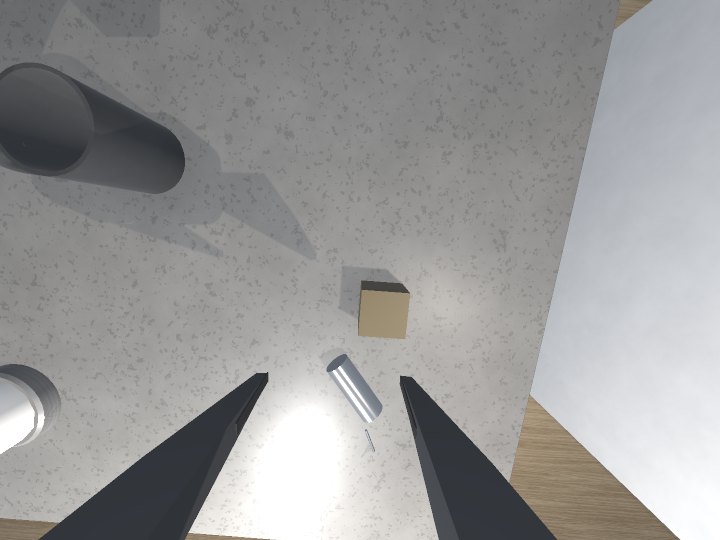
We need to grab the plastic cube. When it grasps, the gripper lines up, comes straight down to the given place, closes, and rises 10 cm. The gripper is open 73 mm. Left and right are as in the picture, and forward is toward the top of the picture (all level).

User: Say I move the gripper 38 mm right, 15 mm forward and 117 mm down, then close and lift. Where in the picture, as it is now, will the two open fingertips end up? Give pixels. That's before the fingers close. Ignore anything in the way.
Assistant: [345, 296] and [419, 298]

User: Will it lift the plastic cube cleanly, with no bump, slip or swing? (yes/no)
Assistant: yes

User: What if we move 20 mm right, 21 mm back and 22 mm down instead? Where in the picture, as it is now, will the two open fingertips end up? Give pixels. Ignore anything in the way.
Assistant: [312, 388] and [424, 390]

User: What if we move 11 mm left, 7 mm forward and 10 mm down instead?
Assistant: [254, 355] and [378, 358]

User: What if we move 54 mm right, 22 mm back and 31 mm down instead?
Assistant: [364, 381] and [469, 383]
